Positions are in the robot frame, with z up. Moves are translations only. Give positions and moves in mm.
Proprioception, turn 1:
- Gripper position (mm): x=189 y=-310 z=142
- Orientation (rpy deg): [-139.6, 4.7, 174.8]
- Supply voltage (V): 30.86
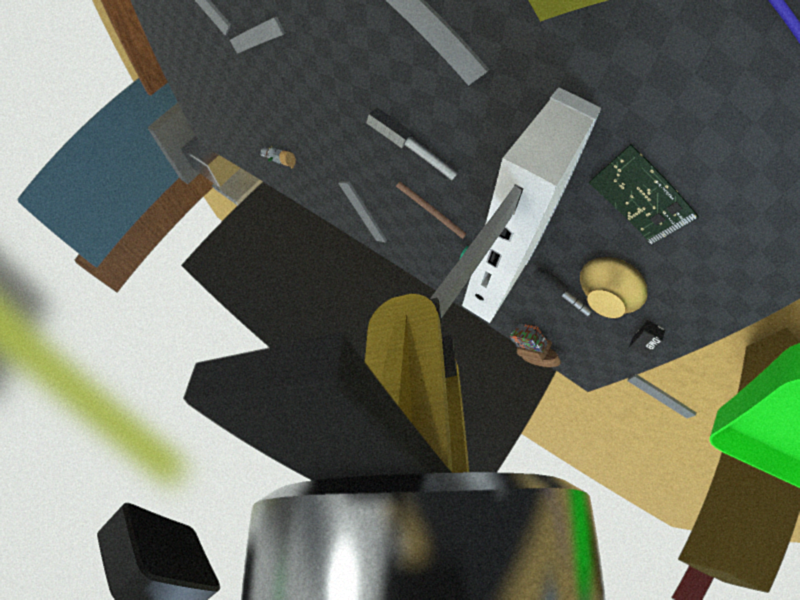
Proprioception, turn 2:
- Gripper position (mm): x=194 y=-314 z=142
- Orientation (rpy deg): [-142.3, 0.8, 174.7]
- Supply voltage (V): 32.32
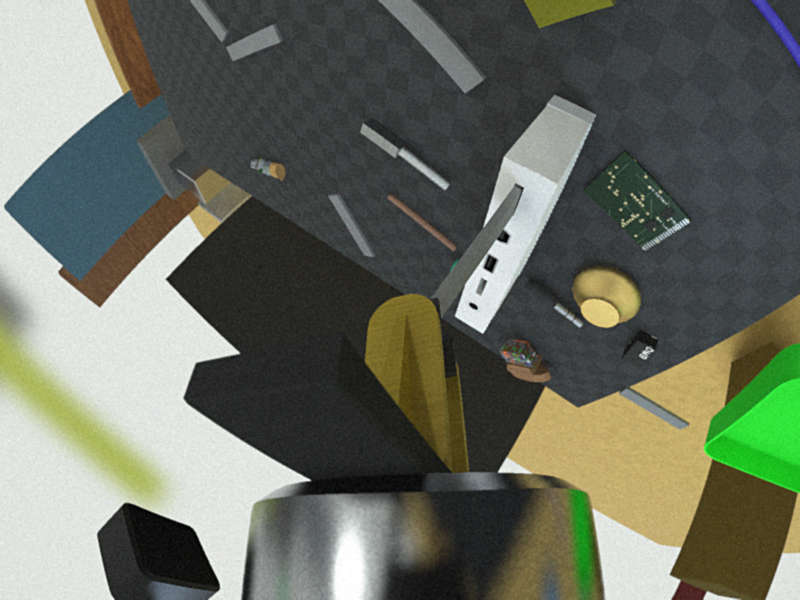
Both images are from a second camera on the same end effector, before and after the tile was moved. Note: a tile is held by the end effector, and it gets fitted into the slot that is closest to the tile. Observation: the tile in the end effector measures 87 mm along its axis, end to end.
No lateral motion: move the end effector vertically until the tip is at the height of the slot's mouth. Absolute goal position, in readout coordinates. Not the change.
x=194 y=-314 z=141

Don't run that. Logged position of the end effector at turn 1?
x=189 y=-310 z=142

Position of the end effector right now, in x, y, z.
x=194 y=-314 z=142
